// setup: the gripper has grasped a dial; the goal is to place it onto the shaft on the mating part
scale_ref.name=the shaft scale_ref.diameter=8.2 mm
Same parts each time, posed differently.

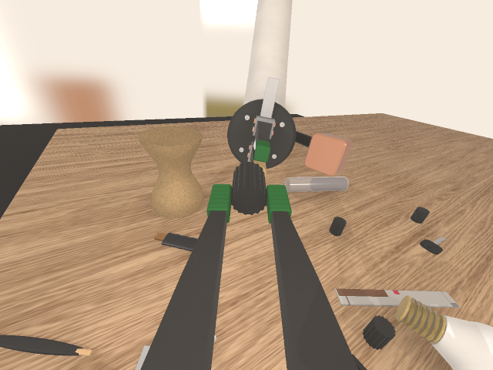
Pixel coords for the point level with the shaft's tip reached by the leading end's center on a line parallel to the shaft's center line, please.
(249, 172)

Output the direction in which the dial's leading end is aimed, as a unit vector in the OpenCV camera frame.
[0.01, -0.59, 0.81]

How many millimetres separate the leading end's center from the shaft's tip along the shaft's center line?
4.3 mm

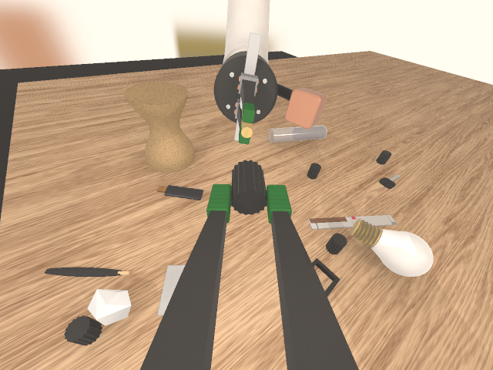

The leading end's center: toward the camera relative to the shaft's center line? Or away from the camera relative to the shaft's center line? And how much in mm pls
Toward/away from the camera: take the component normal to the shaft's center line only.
away, 2.7 mm

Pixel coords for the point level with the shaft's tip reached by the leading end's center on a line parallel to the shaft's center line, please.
(246, 136)

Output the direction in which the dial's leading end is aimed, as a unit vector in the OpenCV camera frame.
[-0.04, -0.67, 0.74]

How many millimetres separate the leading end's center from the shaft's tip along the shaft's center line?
46.6 mm

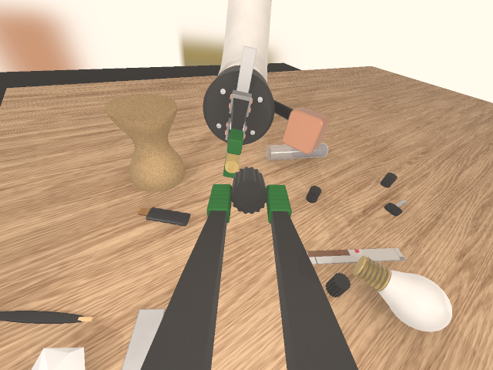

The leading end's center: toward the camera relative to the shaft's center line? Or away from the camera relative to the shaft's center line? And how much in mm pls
away, 3.3 mm

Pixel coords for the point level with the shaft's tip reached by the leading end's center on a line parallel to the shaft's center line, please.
(248, 173)

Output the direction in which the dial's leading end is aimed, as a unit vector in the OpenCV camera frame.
[0.00, -0.34, 0.94]

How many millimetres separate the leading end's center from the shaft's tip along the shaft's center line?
8.4 mm
